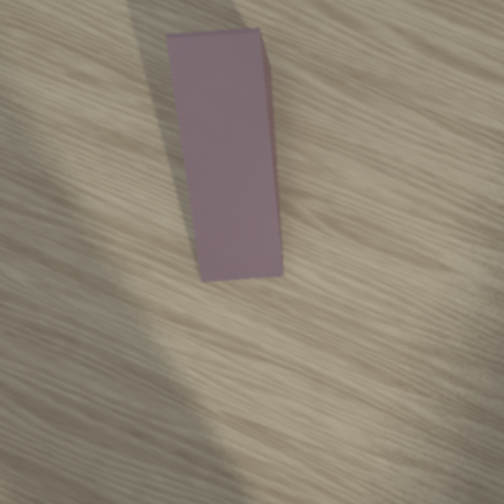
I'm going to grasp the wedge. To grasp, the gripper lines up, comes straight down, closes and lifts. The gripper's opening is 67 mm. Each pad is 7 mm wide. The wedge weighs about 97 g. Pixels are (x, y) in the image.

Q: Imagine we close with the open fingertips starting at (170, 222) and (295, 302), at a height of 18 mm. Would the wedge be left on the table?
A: Yes
